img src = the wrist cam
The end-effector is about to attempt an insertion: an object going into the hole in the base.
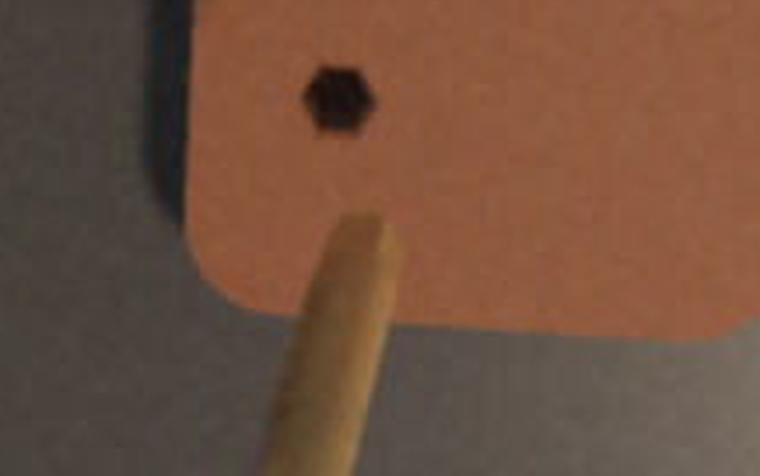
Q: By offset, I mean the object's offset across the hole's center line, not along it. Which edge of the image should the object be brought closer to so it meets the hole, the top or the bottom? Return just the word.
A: top

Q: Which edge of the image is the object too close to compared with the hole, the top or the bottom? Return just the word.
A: bottom

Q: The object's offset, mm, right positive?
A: 4 mm

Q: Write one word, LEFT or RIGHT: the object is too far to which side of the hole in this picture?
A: RIGHT

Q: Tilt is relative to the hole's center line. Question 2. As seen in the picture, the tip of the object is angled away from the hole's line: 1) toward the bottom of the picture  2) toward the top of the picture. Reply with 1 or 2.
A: 2

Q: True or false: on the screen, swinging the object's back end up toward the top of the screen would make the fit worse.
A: False

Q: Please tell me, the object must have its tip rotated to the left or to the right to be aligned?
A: To the left.

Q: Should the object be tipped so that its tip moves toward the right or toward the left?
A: Its tip should move toward the left.
